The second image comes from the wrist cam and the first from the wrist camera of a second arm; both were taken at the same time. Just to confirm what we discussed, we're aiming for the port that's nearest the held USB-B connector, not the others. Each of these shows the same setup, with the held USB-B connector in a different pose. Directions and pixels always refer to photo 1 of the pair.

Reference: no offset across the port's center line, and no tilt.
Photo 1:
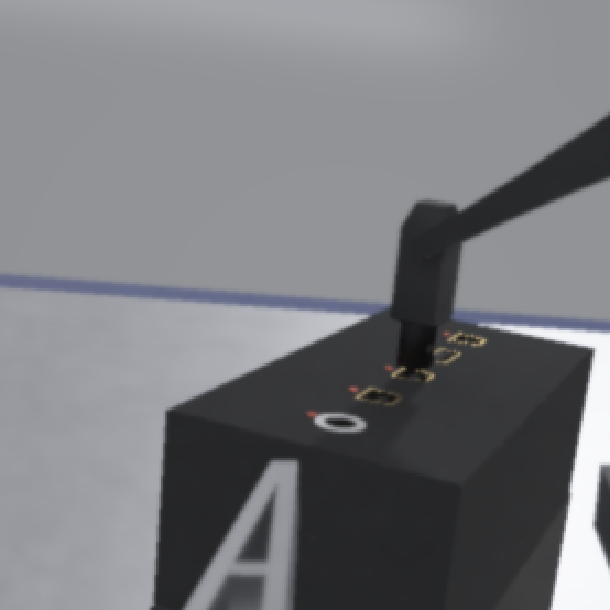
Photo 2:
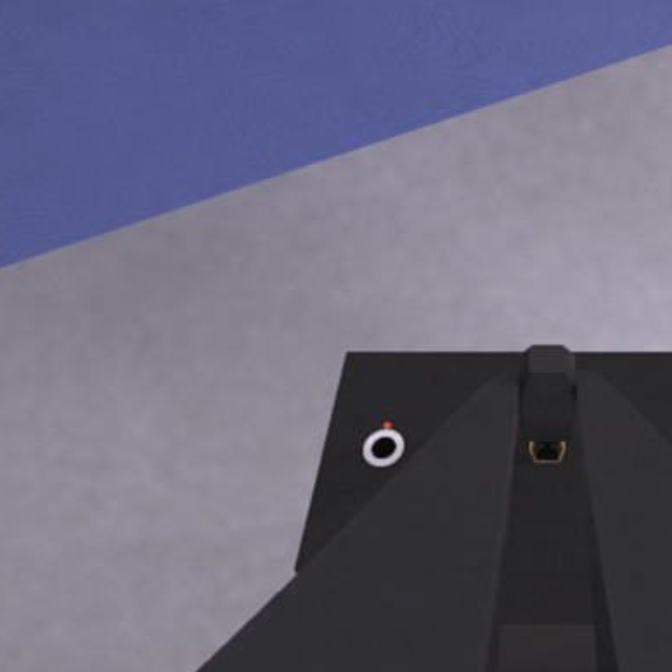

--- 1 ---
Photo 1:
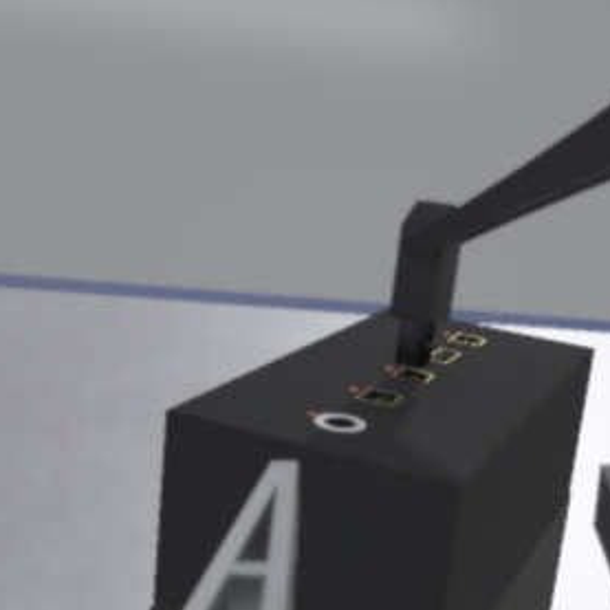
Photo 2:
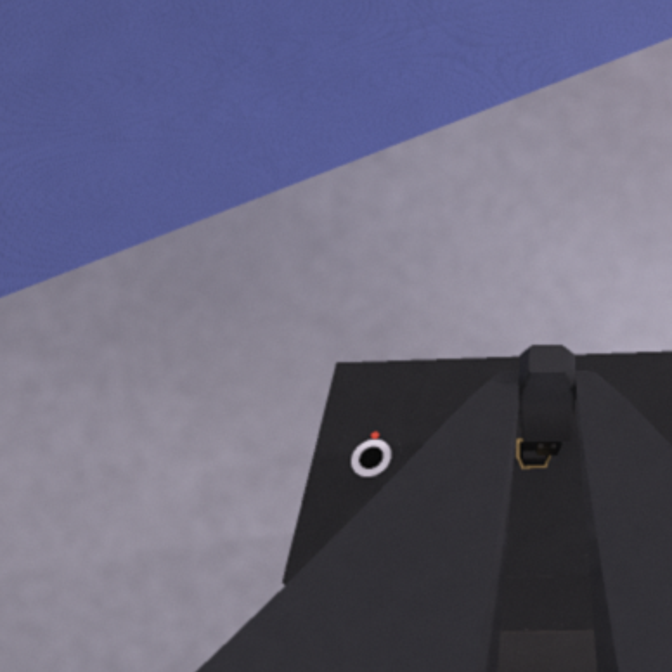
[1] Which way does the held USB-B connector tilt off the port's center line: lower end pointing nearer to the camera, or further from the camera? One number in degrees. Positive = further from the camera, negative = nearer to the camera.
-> -3
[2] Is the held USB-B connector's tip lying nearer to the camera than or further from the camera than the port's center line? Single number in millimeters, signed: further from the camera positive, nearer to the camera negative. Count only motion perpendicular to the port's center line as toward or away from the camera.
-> 4.1
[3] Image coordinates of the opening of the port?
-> (413, 375)
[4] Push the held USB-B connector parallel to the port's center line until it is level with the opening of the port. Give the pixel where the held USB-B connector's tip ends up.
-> (412, 370)
